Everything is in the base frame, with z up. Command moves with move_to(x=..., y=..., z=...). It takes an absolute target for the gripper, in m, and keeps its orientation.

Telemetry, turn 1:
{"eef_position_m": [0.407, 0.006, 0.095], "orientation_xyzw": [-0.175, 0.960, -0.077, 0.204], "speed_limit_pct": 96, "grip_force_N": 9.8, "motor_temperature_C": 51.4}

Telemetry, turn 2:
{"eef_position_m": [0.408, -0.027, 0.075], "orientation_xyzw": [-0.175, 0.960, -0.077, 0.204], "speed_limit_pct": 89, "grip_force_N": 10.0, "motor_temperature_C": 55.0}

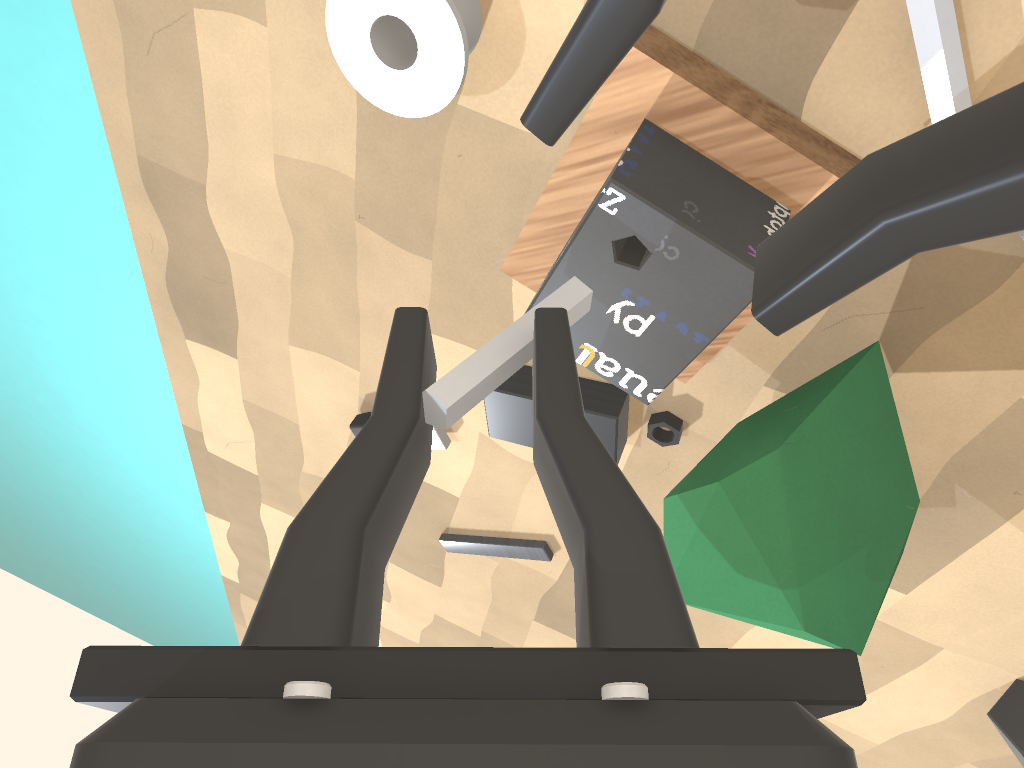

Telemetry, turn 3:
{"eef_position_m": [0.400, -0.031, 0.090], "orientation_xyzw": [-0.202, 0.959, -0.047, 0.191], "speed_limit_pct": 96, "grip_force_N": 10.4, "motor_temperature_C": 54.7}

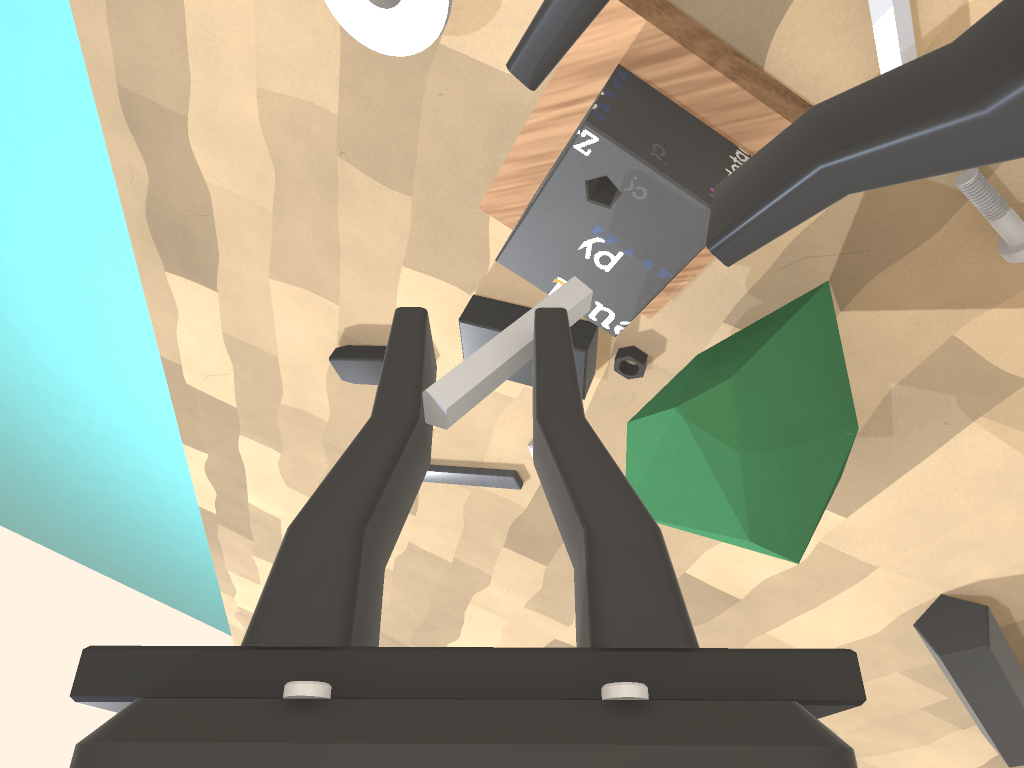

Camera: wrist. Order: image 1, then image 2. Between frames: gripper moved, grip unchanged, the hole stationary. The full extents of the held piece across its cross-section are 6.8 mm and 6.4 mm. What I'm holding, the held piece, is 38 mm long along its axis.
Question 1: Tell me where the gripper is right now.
[0.400, -0.031, 0.090]
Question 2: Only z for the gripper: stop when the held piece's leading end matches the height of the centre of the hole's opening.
move_to(x=0.400, y=-0.031, z=0.055)
